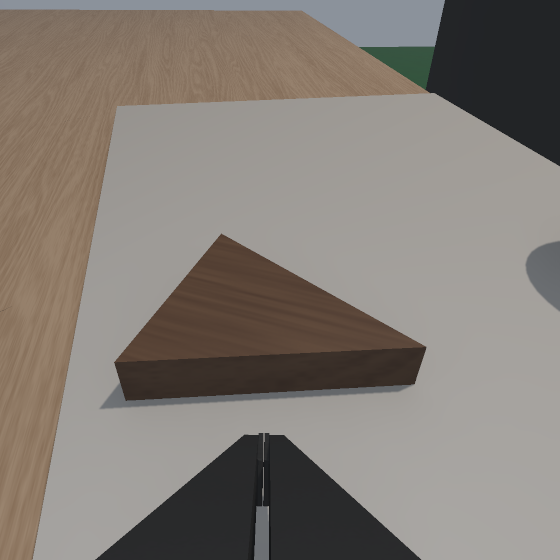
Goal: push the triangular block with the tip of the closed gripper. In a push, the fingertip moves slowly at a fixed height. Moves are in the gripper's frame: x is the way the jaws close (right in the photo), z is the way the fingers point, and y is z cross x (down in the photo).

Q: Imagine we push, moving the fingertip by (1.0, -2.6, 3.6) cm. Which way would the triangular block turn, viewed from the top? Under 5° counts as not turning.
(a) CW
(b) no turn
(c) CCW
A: c

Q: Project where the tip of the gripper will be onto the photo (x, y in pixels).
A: (295, 330)
